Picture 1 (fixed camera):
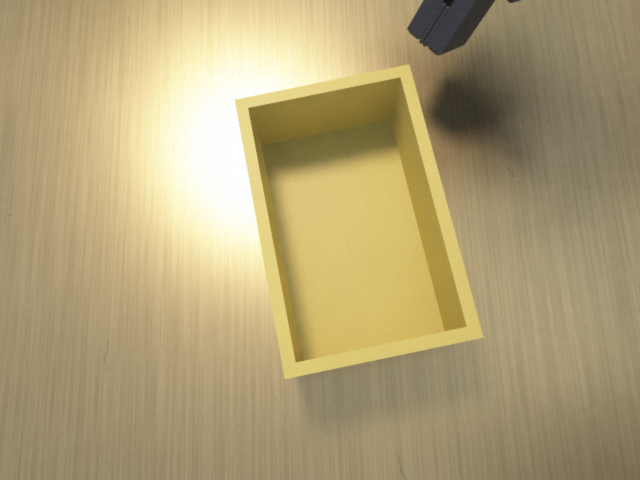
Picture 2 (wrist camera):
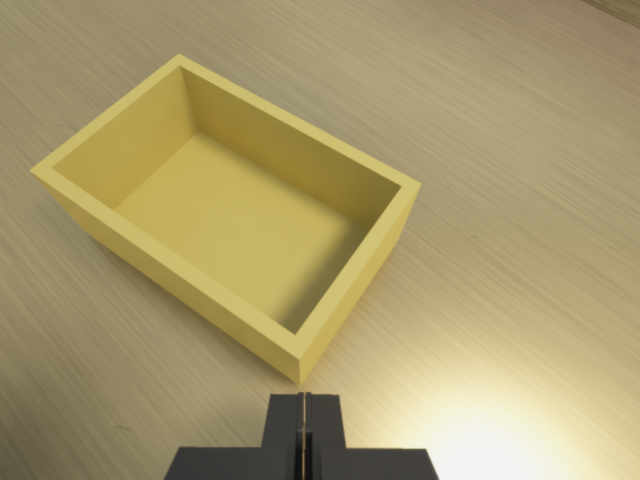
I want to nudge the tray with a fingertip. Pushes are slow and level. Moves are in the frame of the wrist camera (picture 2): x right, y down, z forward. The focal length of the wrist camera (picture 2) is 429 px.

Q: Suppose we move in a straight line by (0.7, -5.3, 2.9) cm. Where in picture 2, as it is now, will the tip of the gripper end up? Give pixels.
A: (332, 203)

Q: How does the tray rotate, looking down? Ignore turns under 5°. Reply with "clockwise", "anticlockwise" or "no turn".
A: anticlockwise
